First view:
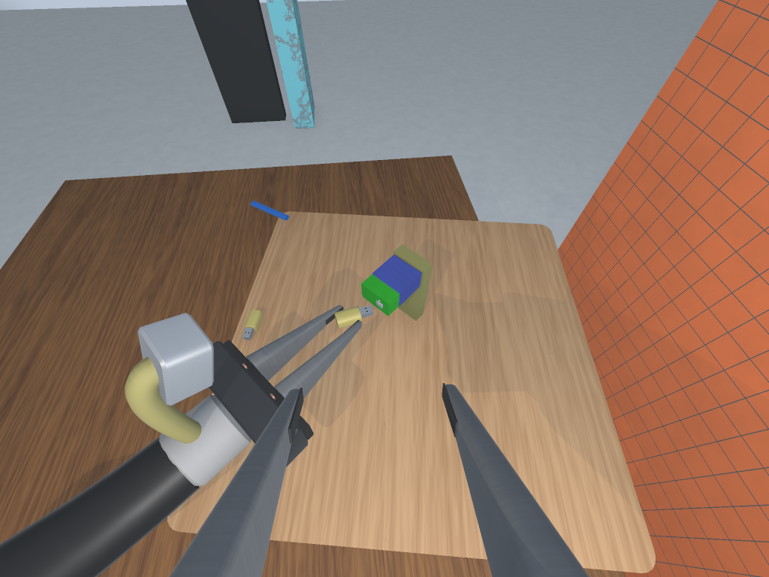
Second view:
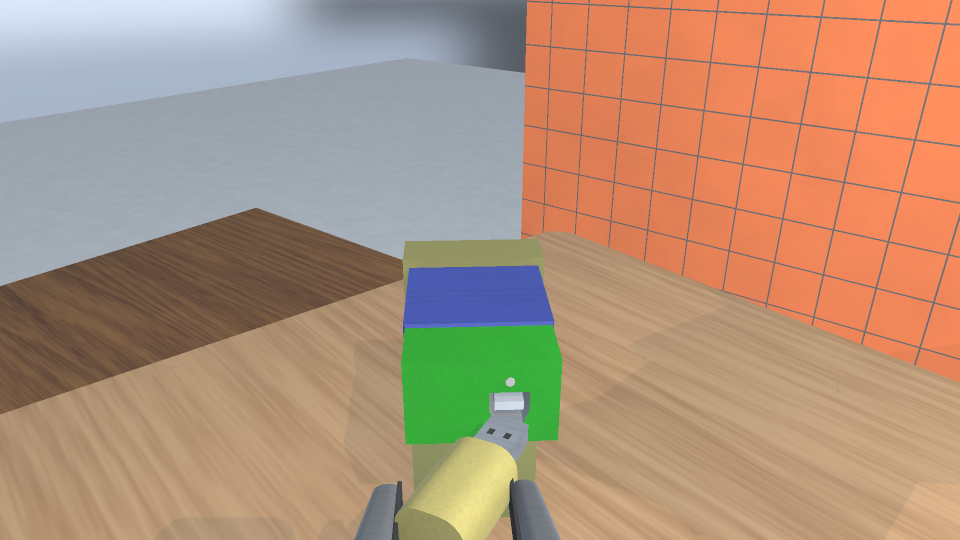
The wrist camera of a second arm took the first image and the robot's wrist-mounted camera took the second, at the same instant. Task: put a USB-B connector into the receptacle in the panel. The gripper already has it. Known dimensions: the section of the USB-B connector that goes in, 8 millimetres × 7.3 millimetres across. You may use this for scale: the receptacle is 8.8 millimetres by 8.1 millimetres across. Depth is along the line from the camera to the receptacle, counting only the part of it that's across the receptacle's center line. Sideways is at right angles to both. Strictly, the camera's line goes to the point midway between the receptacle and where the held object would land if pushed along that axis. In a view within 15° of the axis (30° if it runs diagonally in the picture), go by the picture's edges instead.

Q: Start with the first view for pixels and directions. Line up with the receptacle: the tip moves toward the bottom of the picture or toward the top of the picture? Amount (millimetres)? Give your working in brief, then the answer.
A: Tip at (372, 310), receptacle at (379, 304)
Gap along the axis ≈ 9.3 mm
Pushed straight in, it lands at (379, 303)
Its miss has a component of 0.8 px toward the top of the picture
Scale that way ≈ 1.07 px/mm
Offset = 0.8 / 1.07 = 0.7 mm
Answer: 0.7 mm down
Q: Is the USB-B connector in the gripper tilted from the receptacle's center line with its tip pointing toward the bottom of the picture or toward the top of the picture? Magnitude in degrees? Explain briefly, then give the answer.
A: Tip at (372, 310)
30 mm back along its center line: (340, 319)
If it were straight, that would be at (349, 332)
The difference has a component of 15.1 px toward the top of the picture
At about 1.13 px/mm, that's 15.1 / 1.13 = 13.4 mm
Its rear end leans asin(13.4 / 30) = 27° that way, so its tip points toward the bottom of the picture
Answer: 27° down
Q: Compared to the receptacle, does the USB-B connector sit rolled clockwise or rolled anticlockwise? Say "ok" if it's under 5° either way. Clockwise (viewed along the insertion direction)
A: ok
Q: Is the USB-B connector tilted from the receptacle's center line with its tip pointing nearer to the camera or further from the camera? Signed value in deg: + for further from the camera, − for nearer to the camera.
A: -10
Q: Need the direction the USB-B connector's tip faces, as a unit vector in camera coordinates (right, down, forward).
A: [0.94, -0.26, 0.23]
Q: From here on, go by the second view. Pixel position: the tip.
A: (510, 433)
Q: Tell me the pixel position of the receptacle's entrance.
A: (509, 407)
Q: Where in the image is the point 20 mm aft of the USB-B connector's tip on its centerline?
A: (466, 492)
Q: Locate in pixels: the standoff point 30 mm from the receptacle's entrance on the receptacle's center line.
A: (523, 507)
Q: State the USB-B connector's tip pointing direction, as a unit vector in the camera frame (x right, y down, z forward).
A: [0.43, -0.35, 0.83]
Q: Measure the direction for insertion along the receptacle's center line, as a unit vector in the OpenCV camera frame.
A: [-0.04, -0.42, 0.91]
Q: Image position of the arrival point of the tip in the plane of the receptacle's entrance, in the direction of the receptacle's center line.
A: (506, 406)
